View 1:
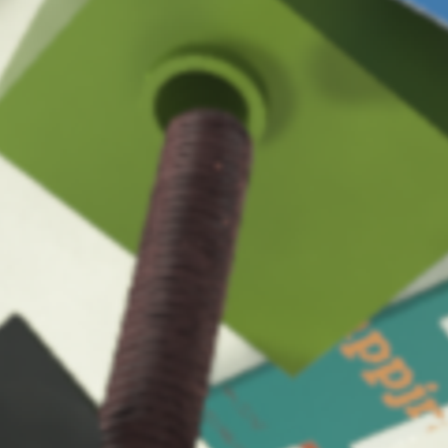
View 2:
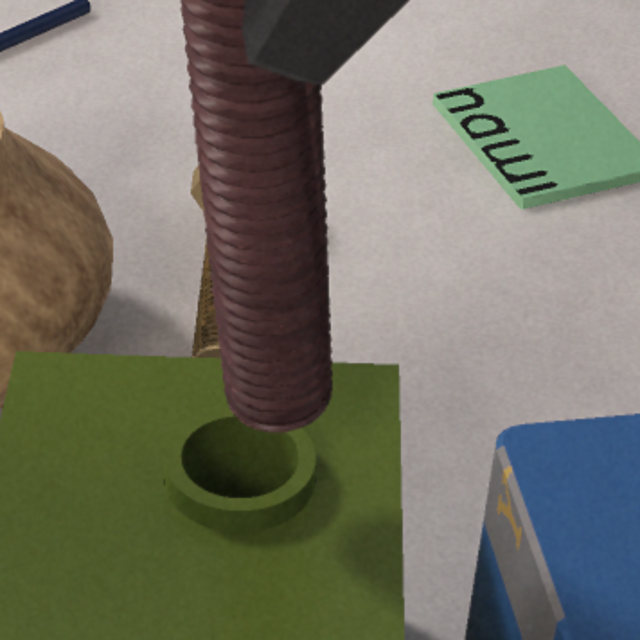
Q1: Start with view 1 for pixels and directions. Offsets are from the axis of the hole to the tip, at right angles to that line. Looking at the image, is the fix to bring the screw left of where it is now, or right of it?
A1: The fix is to bring it left.
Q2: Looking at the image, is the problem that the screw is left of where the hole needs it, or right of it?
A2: It's right of it.
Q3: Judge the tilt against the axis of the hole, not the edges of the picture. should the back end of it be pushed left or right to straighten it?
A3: left
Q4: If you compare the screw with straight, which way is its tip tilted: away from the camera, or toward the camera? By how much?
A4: Toward the camera, 6 degrees
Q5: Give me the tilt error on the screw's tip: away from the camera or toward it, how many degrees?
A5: Toward the camera, 6°
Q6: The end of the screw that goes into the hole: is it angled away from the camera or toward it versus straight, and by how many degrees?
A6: Toward the camera, 6°
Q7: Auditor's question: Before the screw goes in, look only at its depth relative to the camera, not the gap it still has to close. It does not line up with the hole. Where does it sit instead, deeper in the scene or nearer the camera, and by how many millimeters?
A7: Nearer the camera, 3.1 mm
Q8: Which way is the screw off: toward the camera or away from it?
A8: Toward the camera, 3.1 mm.
